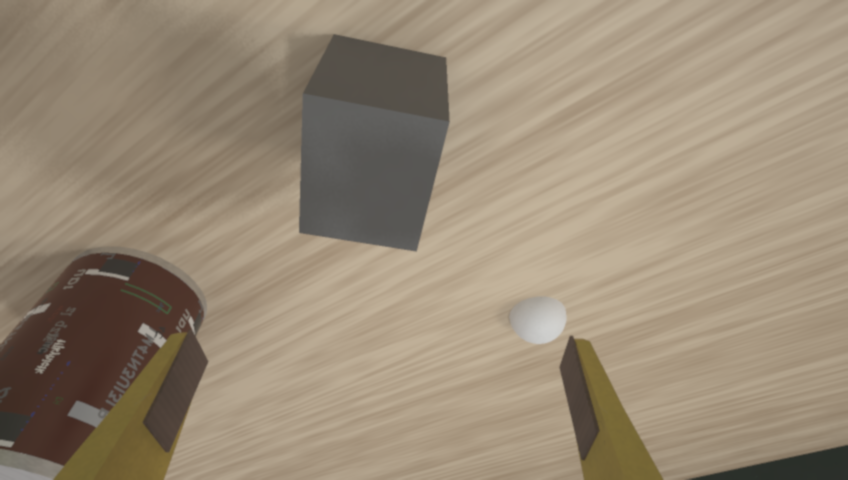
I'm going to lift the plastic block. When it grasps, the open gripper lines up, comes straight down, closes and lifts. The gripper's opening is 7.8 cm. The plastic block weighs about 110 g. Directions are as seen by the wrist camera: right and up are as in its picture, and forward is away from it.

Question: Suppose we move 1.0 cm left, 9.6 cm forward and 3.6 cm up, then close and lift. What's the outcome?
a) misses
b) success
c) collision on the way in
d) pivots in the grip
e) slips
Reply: e

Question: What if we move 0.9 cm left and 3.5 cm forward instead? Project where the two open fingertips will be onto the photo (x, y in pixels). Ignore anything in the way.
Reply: (229, 318) and (498, 322)

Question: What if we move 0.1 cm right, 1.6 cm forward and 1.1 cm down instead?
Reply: (234, 377) and (546, 382)
